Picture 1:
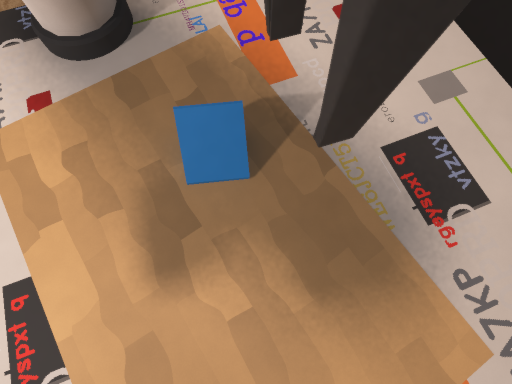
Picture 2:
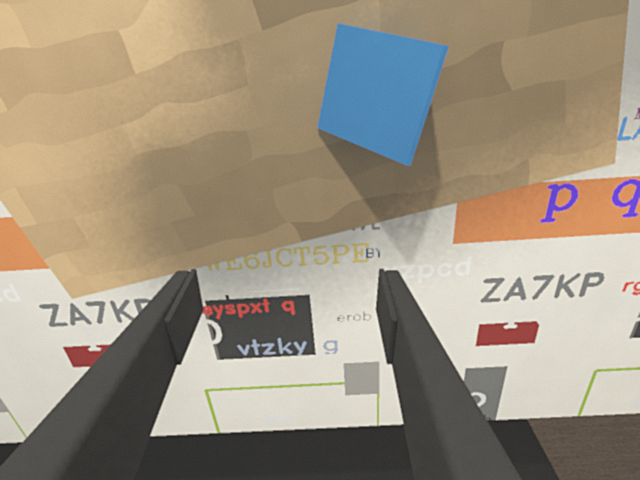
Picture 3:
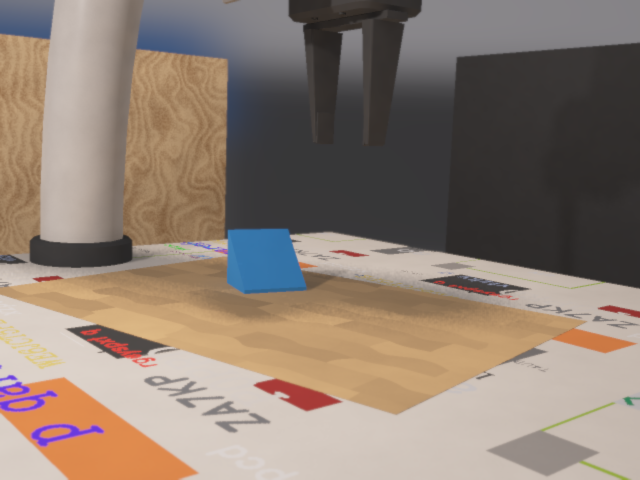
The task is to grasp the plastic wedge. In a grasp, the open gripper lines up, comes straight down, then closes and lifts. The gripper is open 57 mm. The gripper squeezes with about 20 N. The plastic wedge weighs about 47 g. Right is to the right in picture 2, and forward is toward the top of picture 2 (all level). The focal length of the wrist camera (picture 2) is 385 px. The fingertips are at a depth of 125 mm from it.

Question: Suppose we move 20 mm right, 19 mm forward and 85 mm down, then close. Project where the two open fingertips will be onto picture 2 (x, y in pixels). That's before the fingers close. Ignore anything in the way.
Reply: [281, 156] and [396, 156]

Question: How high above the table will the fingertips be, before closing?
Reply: 28 mm

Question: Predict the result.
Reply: A finger hits the plastic wedge on the way in.
